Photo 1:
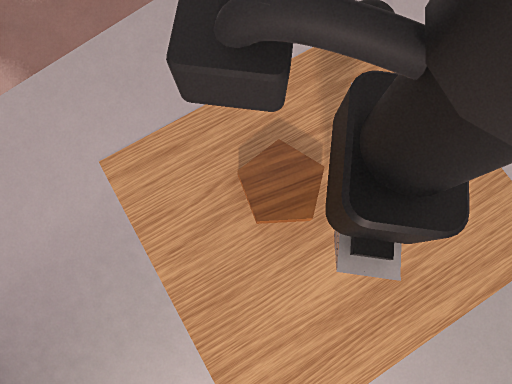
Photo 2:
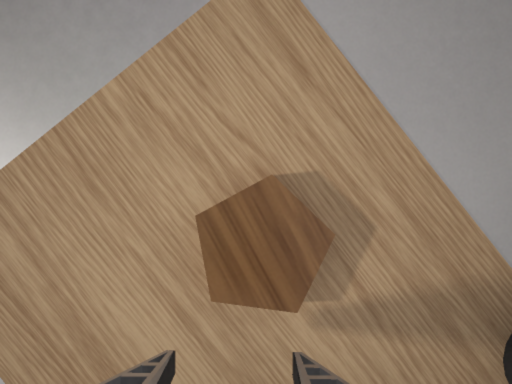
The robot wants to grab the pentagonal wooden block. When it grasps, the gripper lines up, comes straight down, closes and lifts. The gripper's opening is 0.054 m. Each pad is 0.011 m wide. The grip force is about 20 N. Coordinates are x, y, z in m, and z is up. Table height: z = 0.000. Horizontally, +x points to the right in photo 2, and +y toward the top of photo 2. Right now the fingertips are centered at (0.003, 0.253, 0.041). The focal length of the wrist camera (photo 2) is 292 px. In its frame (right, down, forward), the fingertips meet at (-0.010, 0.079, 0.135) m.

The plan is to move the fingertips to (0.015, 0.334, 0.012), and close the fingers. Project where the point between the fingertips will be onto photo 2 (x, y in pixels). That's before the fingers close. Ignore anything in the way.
(260, 187)

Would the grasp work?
No.

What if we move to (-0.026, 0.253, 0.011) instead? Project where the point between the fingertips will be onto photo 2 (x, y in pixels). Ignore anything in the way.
(187, 330)

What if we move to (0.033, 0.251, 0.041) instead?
(300, 366)
